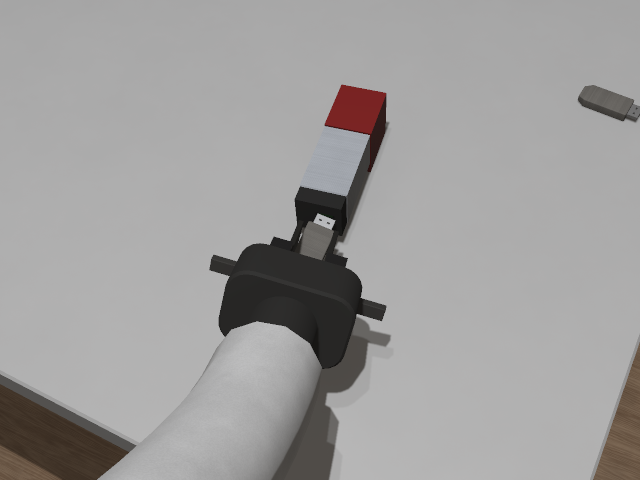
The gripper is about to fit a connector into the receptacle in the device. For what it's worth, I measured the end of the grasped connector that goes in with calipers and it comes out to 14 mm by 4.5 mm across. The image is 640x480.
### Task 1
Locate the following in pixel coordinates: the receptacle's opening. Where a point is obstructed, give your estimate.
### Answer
(324, 216)
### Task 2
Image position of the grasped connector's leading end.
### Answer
(326, 218)
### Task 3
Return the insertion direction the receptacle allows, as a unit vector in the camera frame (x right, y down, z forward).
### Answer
[0.30, -0.78, 0.55]
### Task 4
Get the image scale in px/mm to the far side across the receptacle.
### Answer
0.8
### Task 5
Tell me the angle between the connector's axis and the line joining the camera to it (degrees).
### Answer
64 deg
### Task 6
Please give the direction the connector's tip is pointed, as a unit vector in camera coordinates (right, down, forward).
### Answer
[0.39, -0.83, 0.41]
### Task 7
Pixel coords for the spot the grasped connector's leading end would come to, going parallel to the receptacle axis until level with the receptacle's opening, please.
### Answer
(326, 217)
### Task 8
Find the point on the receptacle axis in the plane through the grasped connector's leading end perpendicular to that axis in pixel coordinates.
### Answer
(324, 217)
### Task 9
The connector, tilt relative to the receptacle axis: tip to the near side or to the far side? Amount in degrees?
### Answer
near side, 10 deg
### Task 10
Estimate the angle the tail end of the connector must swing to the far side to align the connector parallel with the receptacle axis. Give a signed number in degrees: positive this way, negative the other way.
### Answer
-10
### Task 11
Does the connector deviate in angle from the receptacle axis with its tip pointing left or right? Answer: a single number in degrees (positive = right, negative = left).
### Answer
3
